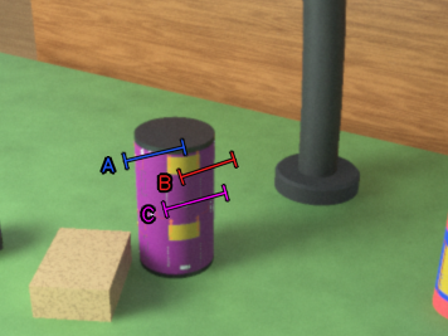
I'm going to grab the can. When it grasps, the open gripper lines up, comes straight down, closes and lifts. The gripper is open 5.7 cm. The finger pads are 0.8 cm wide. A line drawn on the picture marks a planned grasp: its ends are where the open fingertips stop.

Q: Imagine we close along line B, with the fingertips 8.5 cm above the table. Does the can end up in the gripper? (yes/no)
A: no
